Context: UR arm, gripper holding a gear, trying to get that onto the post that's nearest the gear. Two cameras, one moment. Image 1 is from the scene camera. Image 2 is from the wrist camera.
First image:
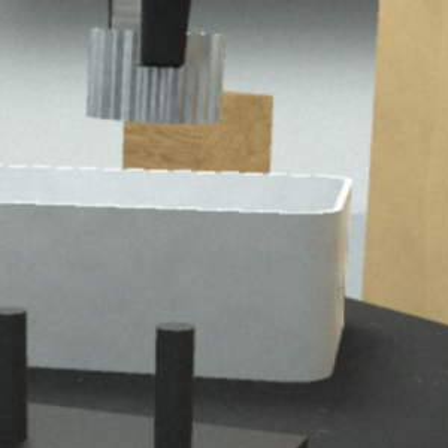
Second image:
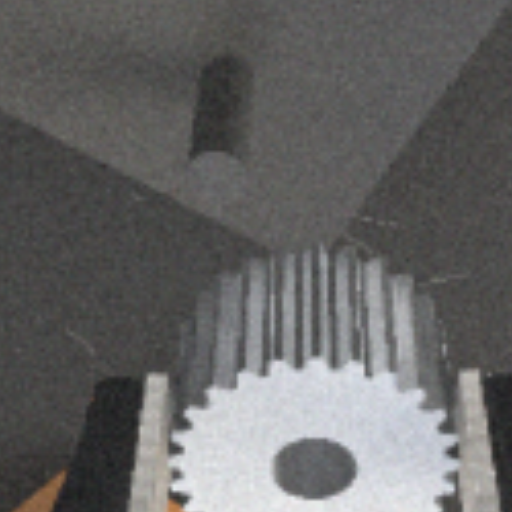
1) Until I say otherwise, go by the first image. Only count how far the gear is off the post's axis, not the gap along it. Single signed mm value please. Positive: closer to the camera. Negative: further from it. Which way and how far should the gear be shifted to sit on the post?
12.1

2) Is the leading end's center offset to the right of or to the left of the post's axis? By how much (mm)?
left, 5.8 mm

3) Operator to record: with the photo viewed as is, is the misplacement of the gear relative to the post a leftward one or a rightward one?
Leftward

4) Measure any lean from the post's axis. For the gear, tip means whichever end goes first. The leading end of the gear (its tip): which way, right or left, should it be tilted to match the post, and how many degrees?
Right, 2.2°
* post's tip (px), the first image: [175, 326]
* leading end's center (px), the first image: [152, 119]
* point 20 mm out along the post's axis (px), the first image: [177, 233]
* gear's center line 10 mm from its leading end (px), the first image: [155, 71]
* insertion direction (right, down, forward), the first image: [-0.01, 0.96, 0.28]
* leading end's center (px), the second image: [312, 351]
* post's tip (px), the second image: [216, 179]
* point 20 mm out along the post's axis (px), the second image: [207, 260]
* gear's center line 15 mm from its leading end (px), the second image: [313, 447]
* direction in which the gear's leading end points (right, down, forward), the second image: [-0.02, -0.69, 0.73]
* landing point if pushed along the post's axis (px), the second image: [312, 158]
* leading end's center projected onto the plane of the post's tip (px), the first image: [149, 314]
